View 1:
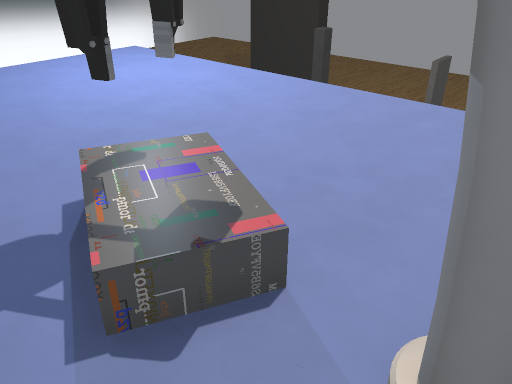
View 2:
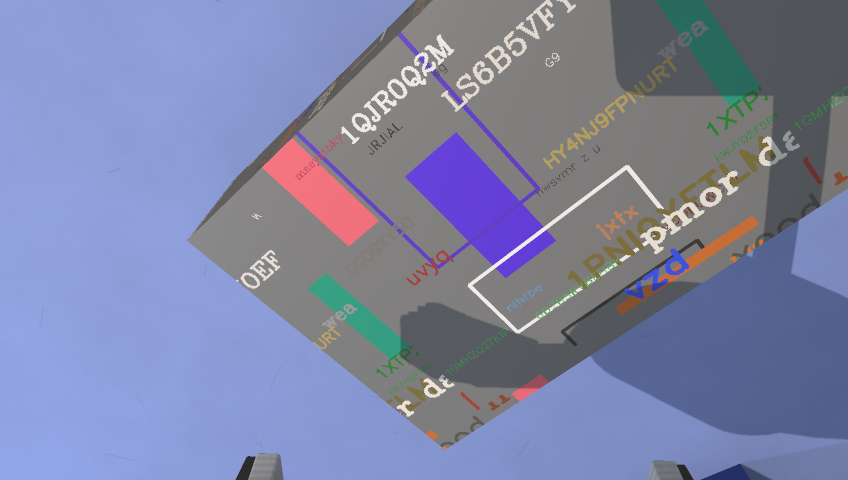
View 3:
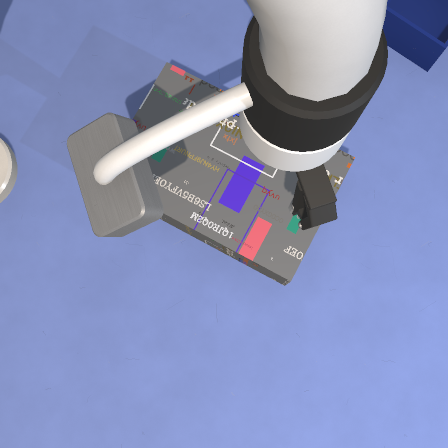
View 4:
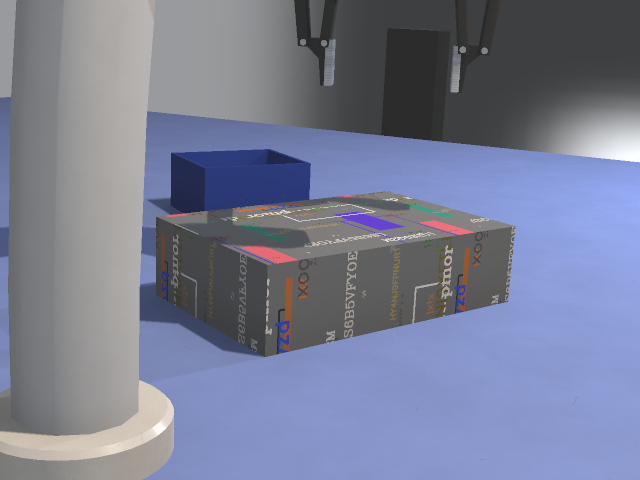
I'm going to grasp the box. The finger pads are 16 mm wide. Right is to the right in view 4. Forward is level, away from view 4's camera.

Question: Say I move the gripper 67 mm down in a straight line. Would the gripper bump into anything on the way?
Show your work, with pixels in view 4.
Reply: Path of the gripper's tip: (390, 88) to (385, 179)
Height above the table: 150 mm to 83 mm
Nothing is in the way.
Answer: No.
